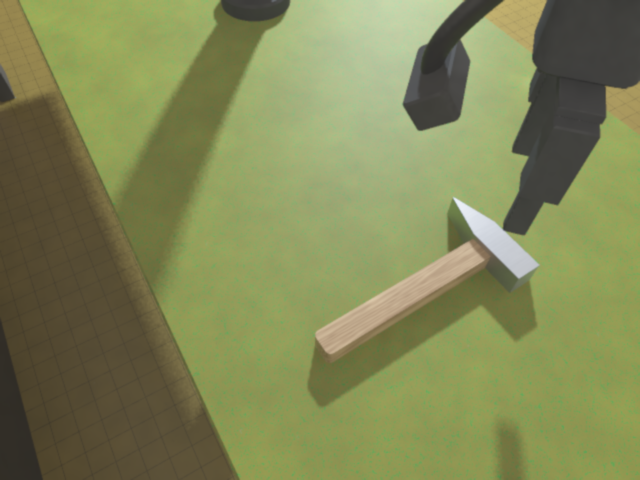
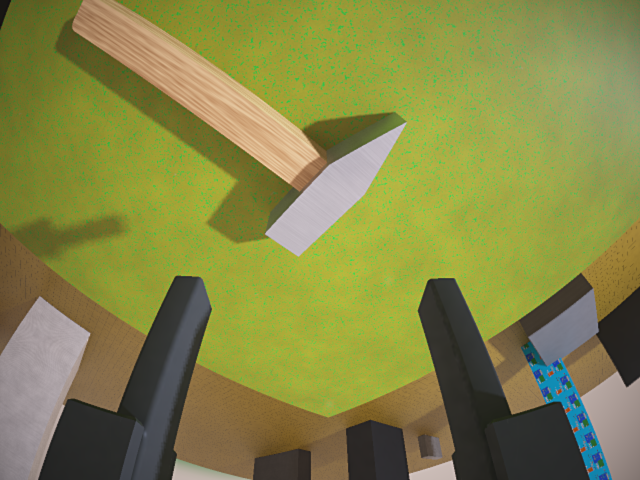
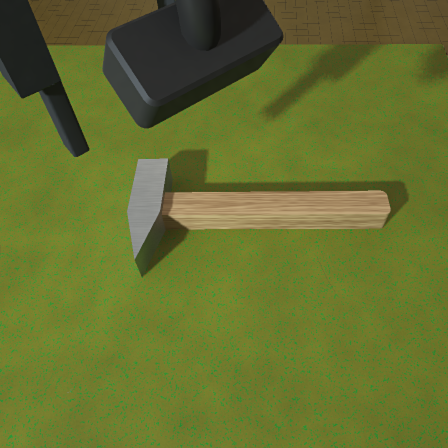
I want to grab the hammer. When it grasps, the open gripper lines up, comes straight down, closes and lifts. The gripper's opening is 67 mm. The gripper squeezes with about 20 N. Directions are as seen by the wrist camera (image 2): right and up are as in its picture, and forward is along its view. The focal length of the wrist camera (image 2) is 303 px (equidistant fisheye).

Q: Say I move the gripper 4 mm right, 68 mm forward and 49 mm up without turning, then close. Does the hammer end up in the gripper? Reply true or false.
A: true

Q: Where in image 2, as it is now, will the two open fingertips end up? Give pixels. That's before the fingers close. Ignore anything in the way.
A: (261, 178) and (386, 180)
